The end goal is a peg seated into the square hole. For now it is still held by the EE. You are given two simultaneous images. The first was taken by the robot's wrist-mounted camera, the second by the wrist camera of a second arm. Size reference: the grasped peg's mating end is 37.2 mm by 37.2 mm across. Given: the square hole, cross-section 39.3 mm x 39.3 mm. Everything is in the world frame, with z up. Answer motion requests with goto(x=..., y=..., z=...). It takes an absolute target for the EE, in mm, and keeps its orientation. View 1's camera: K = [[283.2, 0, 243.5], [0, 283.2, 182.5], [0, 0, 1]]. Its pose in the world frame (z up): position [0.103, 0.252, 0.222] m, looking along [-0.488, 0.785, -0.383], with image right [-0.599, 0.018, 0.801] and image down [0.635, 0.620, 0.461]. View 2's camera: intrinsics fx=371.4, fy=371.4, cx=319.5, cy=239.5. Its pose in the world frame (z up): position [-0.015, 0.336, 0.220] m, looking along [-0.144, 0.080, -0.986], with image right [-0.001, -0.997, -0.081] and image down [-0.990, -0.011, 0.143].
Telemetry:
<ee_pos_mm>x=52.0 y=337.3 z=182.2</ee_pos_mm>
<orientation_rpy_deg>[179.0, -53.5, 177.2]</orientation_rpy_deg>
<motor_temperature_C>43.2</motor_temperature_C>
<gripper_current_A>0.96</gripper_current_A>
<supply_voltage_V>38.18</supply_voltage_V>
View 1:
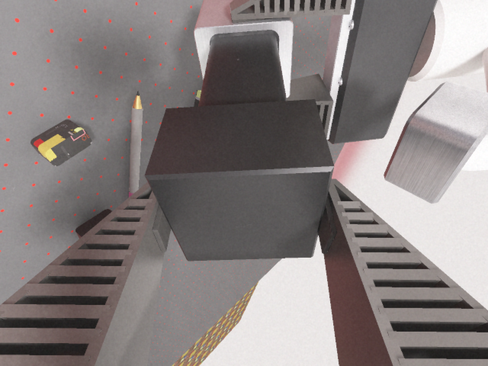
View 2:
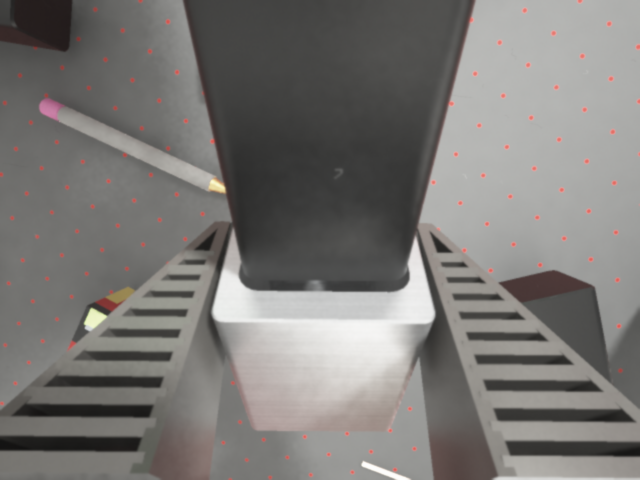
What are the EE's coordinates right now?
x=52.0 y=337.3 z=182.2
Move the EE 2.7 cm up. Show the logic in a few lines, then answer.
Now at x=52.0 y=337.3 z=182.2
Move by x=0.0 y=0.0 z=27.0
x: 52.0 + 0.0 = 52.0
y: 337.3 + 0.0 = 337.3
z: 182.2 + 27.0 = 209.2
Answer: goto(x=52.0, y=337.3, z=209.2)
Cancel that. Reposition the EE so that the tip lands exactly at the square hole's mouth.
goto(x=51.0, y=337.3, z=182.0)
